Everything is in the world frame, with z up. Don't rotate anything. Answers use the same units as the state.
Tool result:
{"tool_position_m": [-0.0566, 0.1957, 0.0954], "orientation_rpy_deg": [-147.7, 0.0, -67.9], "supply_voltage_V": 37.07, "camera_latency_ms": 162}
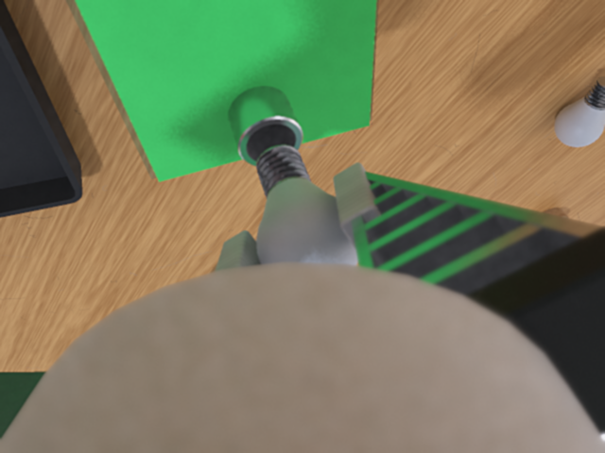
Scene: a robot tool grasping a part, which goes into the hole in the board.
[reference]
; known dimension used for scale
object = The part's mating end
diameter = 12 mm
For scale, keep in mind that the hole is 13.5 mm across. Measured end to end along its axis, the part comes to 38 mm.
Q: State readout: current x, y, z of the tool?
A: [-0.0566, 0.1957, 0.0954]

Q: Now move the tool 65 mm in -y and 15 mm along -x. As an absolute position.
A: [-0.0716, 0.1307, 0.0954]

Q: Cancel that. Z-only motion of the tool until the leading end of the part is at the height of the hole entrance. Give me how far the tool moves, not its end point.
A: [0.0000, 0.0000, -0.0065]

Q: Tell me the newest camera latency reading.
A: 162 ms
